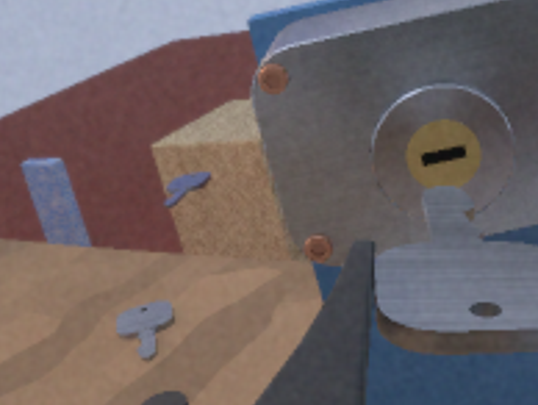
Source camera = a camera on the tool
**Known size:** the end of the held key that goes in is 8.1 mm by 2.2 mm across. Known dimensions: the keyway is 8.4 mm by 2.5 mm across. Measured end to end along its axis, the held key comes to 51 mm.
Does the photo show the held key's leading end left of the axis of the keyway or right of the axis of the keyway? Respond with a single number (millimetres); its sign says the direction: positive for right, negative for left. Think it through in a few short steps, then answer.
Tip at [444, 191], keyway at [443, 155]
Gap along the axis ≈ 20.5 mm
Pushed straight in, it lands at [438, 152]
Its miss has a component of 5.0 px left
Scale that way ≈ 5.33 px/mm
Offset = 5.0 / 5.33 = 0.9 mm
=> -0.9

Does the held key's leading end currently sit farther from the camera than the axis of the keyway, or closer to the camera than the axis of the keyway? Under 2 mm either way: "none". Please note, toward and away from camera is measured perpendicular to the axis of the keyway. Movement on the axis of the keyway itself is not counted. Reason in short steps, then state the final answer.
Tip at [444, 191], keyway at [443, 155]
Gap along the axis ≈ 20.5 mm
Pushed straight in, it lands at [438, 152]
Its miss has a component of 3.9 px closer to the camera
Scale that way ≈ 5.04 px/mm
Offset = 3.9 / 5.04 = 0.8 mm
=> none

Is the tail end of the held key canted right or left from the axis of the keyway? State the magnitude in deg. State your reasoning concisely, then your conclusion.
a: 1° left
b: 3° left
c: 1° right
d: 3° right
Tip at [444, 191]
50 mm back along its center line: [489, 337]
If it were straight, that would be at [471, 342]
The difference has a component of 19.5 px right
At about 8.59 px/mm, that's 19.5 / 8.59 = 2.3 mm
Its tail end leans asin(2.3 / 50) = 3° that way, so its tip points left
=> d

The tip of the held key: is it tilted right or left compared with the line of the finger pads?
Left

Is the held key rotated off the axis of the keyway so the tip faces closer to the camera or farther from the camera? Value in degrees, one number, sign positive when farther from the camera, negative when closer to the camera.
0

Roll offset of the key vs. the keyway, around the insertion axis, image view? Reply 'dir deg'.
cw 14

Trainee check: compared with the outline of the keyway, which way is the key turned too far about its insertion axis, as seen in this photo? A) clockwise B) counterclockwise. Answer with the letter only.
A
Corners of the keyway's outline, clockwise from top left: [420, 154], [464, 144], [467, 156], [423, 166]
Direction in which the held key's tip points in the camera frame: [-0.04, -0.23, 0.97]
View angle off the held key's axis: 21°
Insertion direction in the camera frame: [0.01, -0.24, 0.97]
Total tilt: 3°
